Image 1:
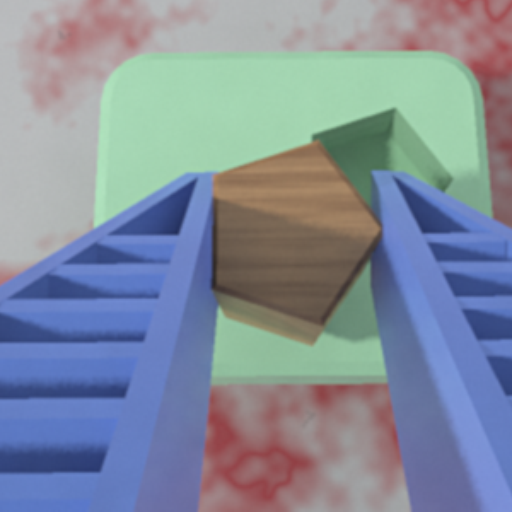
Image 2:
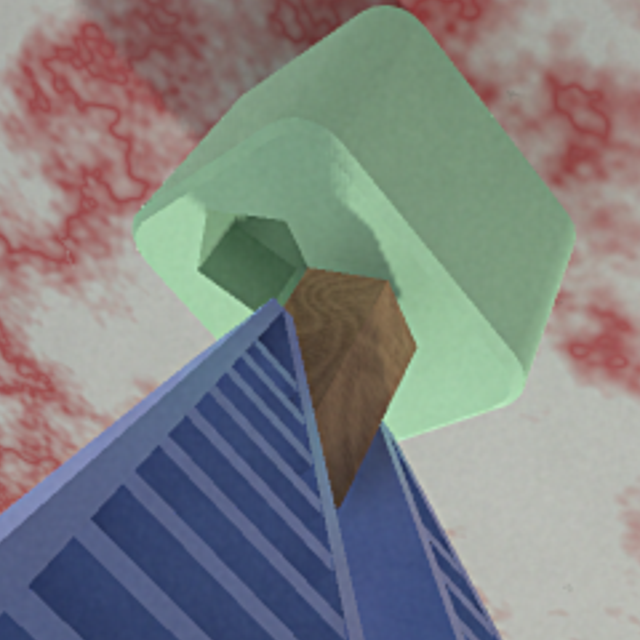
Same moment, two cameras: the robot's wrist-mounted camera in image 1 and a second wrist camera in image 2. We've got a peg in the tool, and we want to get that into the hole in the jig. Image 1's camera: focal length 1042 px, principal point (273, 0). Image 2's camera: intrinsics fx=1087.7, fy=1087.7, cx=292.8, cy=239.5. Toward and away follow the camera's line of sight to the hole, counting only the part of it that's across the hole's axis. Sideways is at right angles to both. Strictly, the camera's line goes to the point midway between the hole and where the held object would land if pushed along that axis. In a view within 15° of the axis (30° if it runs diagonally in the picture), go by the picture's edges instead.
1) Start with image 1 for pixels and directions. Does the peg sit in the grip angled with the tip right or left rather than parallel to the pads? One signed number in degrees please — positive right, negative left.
0
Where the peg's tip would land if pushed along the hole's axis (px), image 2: (366, 294)

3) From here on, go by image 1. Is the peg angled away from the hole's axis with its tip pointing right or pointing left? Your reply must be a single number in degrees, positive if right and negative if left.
0
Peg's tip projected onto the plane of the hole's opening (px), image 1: (287, 275)
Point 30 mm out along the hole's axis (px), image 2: (159, 396)
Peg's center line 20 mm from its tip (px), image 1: (289, 246)
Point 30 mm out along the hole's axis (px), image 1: (398, 123)
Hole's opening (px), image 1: (375, 179)
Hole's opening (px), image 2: (254, 263)

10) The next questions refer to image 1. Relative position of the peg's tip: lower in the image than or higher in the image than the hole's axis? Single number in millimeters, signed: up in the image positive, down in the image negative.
-13

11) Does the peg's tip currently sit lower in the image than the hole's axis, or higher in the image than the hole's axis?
Lower
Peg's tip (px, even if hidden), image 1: (287, 270)
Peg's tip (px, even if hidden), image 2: (354, 315)
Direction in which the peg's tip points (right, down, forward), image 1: [0.00, 0.37, 0.93]

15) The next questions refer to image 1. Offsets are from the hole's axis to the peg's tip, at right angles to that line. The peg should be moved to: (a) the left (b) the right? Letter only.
b

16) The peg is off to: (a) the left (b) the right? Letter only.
a
